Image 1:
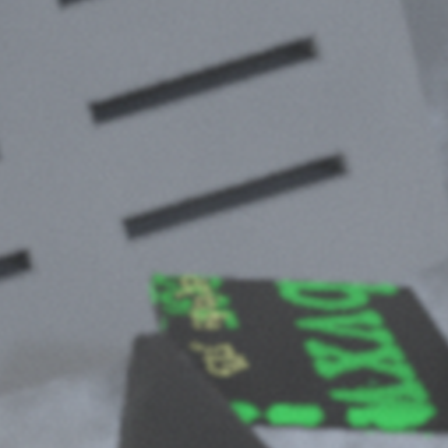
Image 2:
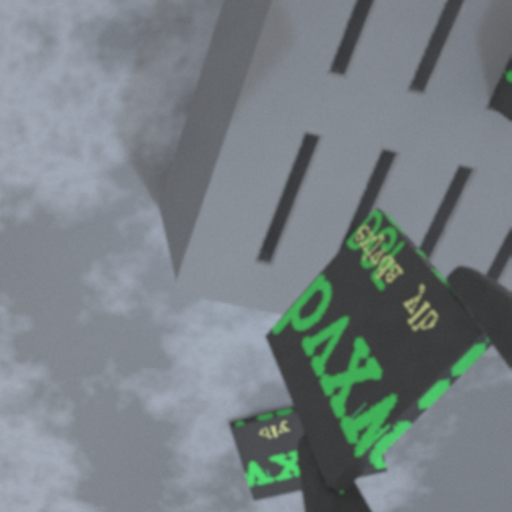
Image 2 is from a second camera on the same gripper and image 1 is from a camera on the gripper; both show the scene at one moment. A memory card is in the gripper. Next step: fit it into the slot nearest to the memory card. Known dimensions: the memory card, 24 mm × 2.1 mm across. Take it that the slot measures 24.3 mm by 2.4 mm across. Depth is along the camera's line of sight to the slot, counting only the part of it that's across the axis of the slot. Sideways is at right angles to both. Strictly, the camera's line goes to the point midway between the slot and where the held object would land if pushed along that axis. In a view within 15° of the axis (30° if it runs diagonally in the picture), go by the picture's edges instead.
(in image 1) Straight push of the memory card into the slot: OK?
No. Swing the memory card's rear end 3° right, pivoting on its leading end. Roll it 20° counterclockwise, as seen from its rear end. Move the memory card 0.6 mm right and 2.0 mm toward the top of the picture. Then push it straight in.
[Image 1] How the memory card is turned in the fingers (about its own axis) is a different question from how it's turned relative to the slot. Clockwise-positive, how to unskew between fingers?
-3°
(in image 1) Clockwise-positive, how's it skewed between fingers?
+3°
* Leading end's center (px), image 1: (279, 290)
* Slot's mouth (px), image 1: (235, 197)
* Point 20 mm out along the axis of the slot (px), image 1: (271, 247)
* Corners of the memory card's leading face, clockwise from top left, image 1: (150, 273), (410, 285), (407, 306), (149, 294)
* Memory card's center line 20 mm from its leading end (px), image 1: (315, 364)
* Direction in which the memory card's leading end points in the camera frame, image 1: [-0.01, -0.31, 0.95]
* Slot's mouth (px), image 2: (287, 201)
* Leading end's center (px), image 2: (324, 276)
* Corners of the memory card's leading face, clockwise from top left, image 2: (376, 206), (388, 214), (276, 342), (264, 335)
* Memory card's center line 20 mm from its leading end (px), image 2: (371, 355)
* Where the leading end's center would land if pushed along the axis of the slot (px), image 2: (280, 193)
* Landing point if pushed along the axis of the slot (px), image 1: (229, 216)
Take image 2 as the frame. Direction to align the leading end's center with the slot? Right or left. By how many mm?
0.5 mm right
